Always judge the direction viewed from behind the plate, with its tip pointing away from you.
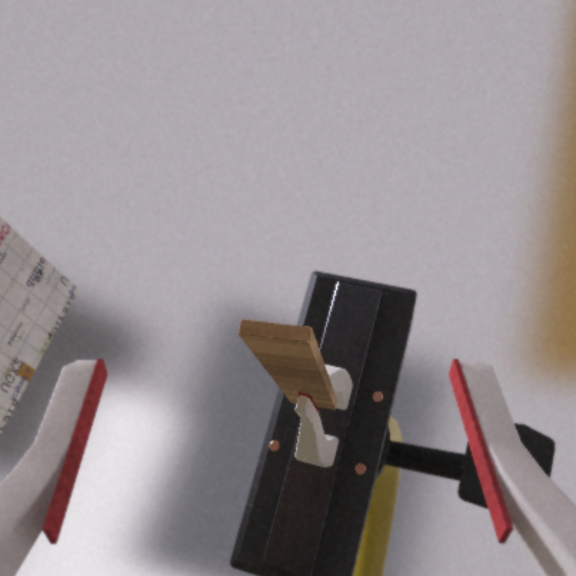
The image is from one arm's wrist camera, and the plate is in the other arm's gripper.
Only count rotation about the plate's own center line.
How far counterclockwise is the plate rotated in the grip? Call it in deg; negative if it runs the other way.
-5.6
